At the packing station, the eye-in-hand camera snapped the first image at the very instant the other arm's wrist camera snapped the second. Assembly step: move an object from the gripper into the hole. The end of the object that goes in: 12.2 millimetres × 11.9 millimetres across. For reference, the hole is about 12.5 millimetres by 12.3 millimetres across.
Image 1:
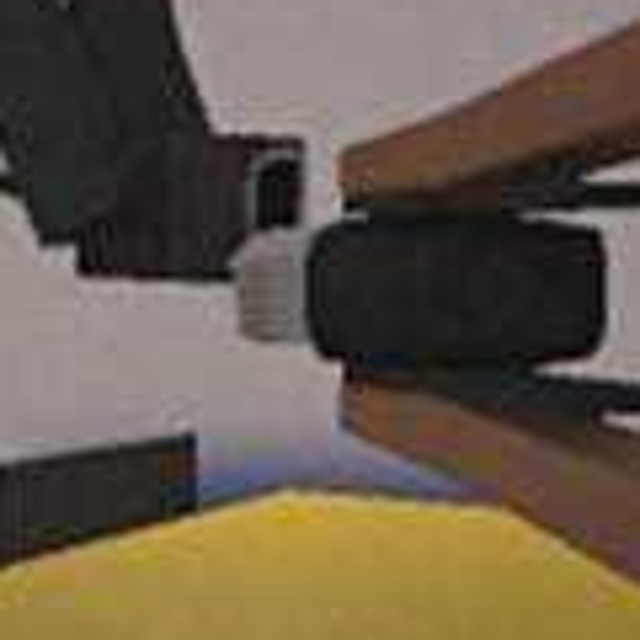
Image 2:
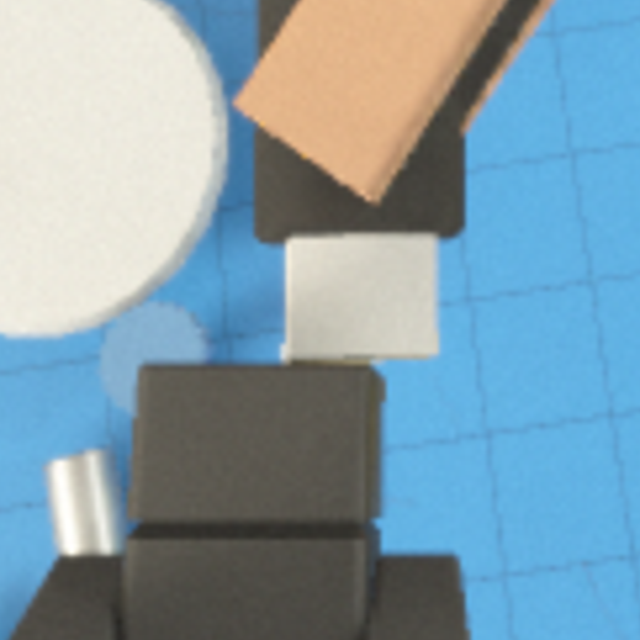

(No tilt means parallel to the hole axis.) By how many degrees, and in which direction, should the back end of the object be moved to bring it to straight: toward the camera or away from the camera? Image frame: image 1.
2°, toward the camera
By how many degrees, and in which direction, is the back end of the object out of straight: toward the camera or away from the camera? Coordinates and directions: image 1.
2°, away from the camera
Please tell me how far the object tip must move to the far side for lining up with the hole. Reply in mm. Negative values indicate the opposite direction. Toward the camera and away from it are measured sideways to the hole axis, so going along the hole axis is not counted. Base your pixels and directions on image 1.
6.0
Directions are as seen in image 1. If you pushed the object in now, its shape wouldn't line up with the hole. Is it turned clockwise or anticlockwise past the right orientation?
It's turned anticlockwise past it.
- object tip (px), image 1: [257, 288]
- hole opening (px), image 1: [276, 209]
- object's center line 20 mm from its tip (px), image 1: [428, 290]
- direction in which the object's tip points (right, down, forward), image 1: [-0.85, 0.00, 0.53]
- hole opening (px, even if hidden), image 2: [267, 368]
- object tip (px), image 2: [359, 360]
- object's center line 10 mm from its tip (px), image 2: [359, 229]
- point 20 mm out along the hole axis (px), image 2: [280, 99]
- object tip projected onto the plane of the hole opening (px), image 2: [359, 374]
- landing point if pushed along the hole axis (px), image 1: [249, 287]
